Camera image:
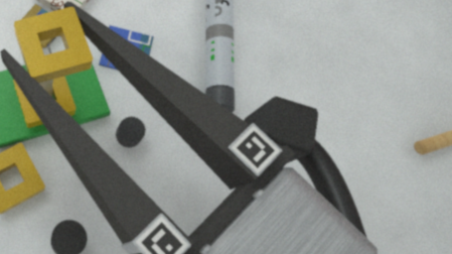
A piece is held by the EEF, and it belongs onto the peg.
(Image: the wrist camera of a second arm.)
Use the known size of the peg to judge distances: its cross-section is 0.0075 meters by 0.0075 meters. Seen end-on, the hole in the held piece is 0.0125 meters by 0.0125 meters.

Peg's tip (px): (44, 53)
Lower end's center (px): (52, 49)
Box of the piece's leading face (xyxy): [14, 16, 91, 85]
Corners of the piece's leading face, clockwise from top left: (14, 31), (72, 16), (91, 68), (31, 85)
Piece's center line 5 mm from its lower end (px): (52, 45)
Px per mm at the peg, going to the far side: 1.8
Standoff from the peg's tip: 0.2 mm
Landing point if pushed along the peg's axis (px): (52, 49)
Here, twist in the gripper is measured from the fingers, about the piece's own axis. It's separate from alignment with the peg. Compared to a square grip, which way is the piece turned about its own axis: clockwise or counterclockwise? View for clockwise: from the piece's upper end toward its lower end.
Clockwise
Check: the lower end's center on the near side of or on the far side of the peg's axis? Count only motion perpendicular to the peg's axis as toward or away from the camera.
Far side
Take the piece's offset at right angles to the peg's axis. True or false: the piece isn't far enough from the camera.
False
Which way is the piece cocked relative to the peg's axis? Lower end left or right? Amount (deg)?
Left, 0.3°
